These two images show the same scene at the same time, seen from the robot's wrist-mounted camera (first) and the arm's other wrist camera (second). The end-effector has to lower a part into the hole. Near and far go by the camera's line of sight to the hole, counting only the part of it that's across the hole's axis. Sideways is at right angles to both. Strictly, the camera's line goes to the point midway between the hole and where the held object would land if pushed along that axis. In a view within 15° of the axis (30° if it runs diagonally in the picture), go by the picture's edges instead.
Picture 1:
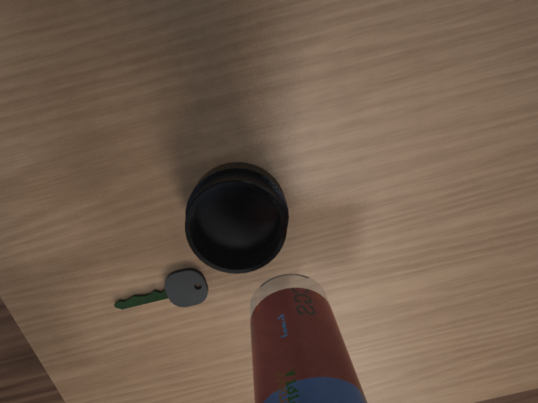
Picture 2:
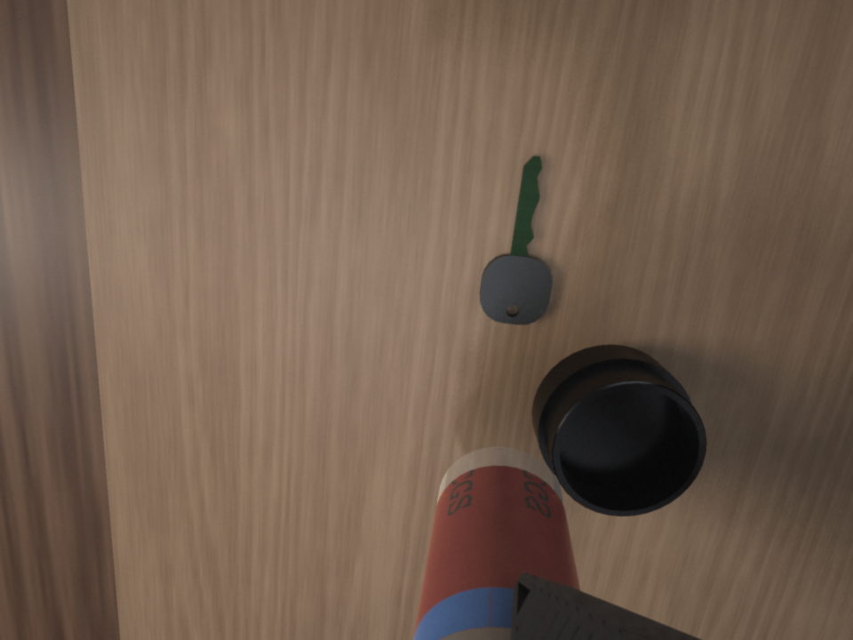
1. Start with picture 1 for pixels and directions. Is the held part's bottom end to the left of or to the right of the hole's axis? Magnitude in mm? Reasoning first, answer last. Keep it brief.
Leading end at [287, 303], hole at [236, 229]
Gap along the axis ≈ 8.6 mm
Pushed straight in, it lands at [285, 291]
Its miss has a component of 45.1 px right
Scale that way ≈ 2.26 px/mm
Offset = 45.1 / 2.26 = 20.0 mm
Answer: 20.0 mm right
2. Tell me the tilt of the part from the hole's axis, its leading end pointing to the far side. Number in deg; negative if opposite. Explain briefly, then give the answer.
If it were straight, the part would be seen about 36° from end-on
It's seen about 41° from end-on
Its tail end leans 41 - 36 = 5° to the far side, so its leading end points to the near side
Answer: -5
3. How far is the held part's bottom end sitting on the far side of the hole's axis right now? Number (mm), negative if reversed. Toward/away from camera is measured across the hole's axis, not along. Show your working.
Picture 1: leading end at [287, 303], hole at [236, 229]
Picture 2: leading end at [499, 496], hole at [629, 452]
Let g be the gap along the axis, d the offset away from picture 1's camera, and s the offset to the right in picture 1
s ≈ 19.9 mm
In picture 1 it looks 29.9 mm out along the axis: 0.4 g + 0.9 d - 0.16 s = 29.9
In picture 2 it looks -5.3 mm out along the axis: 0.57 g - 0.63 d + 0.53 s = -5.3
Solving: g = 8.6 mm, d = 32.9 mm
Answer: 32.9
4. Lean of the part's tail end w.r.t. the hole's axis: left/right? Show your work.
Leading end at [287, 303]
30 mm back along its center line: [300, 360]
If it were straight, that would be at [296, 355]
The difference has a component of 3.2 px right
At about 2.83 px/mm, that's 3.2 / 2.83 = 1.1 mm
Its tail end leans asin(1.1 / 30) = 2° that way, so its leading end points left
Answer: Right
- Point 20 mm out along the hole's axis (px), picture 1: [234, 251]
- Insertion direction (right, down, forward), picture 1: [-0.05, -0.33, 0.94]
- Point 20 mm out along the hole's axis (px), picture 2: [655, 494]
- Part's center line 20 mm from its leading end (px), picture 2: [500, 546]
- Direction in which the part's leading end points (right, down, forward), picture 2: [0.13, -0.29, 0.95]
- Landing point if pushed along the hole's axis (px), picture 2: [497, 479]
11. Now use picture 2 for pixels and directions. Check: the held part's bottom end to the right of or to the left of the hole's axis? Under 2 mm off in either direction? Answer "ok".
Left
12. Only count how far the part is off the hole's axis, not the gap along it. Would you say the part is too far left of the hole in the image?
Yes
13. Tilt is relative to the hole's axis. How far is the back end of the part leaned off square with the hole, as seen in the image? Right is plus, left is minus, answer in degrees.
-5°
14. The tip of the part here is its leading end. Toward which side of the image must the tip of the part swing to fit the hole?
Left
